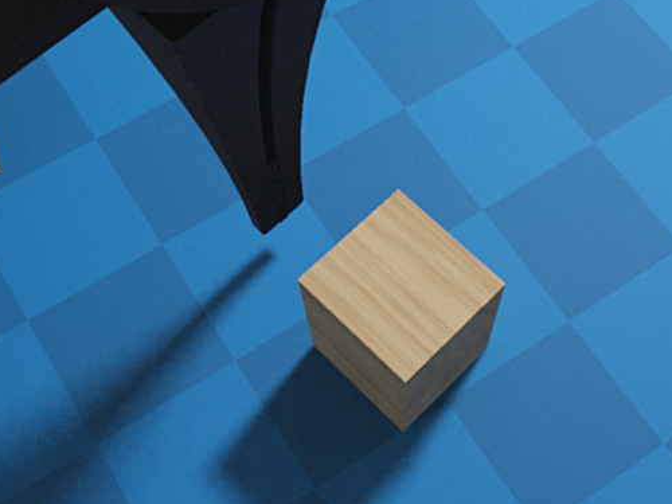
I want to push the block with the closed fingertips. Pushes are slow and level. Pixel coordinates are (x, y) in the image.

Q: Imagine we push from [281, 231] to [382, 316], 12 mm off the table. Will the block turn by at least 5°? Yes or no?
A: No
